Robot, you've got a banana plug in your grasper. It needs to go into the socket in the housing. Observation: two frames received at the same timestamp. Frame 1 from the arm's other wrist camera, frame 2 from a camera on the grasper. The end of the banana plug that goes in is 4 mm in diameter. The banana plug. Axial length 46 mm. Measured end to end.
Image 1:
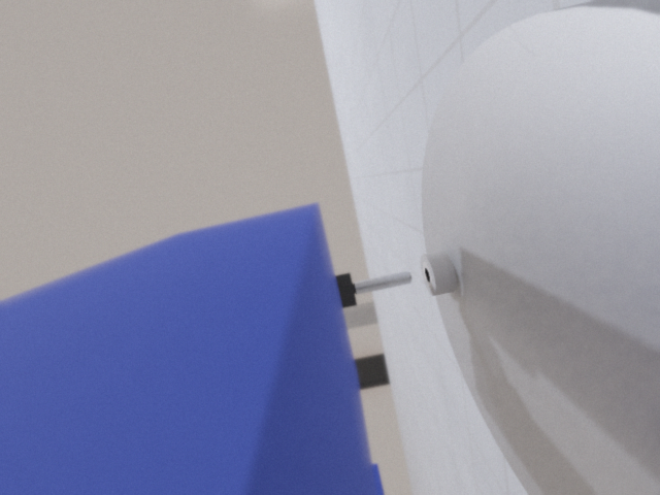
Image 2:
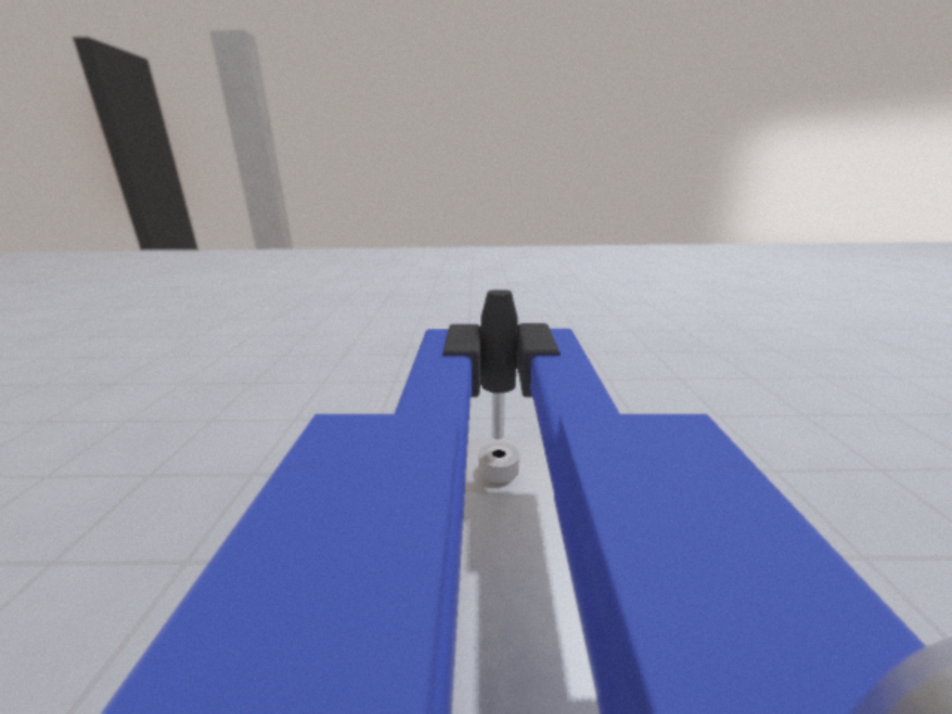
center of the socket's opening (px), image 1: (427, 274)
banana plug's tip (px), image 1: (410, 276)
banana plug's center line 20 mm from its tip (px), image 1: (347, 290)
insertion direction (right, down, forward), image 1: [0.98, -0.21, -0.04]
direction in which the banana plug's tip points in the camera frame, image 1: [0.98, -0.21, -0.04]
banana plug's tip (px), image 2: (497, 437)
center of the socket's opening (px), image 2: (499, 453)
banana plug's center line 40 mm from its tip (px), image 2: (499, 312)
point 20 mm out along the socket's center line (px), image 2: (499, 396)
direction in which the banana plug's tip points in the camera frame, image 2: [0.01, 0.92, 0.39]
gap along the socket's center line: 5 mm
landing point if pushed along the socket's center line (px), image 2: (497, 449)
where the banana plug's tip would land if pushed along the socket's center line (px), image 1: (425, 273)

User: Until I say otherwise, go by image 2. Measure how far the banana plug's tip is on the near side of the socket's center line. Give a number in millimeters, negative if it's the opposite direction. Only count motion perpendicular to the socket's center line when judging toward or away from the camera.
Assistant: -2

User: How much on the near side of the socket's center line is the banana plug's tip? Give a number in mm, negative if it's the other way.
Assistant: -2

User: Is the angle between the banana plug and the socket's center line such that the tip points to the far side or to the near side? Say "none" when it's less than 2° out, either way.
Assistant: none
